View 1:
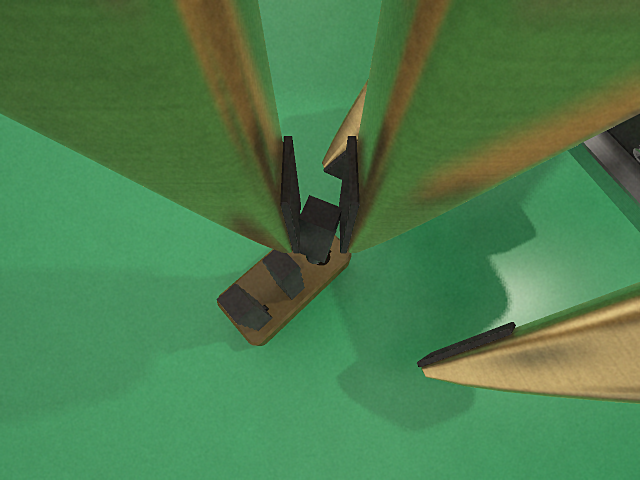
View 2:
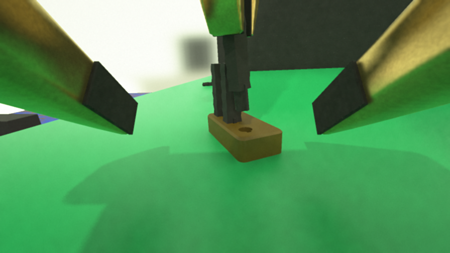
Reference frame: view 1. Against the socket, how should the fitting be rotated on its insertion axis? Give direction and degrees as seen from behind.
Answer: Clockwise 25°
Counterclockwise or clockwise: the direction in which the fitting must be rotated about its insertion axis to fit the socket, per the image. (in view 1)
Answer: clockwise
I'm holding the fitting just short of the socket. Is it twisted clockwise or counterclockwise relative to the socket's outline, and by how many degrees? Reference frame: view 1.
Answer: Counterclockwise, 25 degrees.
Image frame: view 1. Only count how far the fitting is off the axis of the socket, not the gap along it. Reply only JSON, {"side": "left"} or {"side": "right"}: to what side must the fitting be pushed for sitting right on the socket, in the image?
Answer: {"side": "right"}
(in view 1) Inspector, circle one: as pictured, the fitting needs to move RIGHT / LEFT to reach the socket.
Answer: Right
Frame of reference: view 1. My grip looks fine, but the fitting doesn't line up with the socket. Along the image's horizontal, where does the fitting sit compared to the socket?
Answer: To the left of it.
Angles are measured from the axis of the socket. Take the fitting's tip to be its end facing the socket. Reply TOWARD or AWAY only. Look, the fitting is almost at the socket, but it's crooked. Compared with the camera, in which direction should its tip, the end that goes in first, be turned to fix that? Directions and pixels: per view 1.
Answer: TOWARD
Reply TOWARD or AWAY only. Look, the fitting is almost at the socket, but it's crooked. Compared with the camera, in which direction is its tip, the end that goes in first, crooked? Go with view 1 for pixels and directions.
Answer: AWAY
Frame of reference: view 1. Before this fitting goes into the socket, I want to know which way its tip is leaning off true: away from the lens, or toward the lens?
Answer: Away from the lens
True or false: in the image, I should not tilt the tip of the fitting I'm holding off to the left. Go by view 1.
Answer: True
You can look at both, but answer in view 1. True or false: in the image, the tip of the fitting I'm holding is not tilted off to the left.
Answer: False
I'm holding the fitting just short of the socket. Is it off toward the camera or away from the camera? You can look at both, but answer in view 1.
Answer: It's off toward the camera.
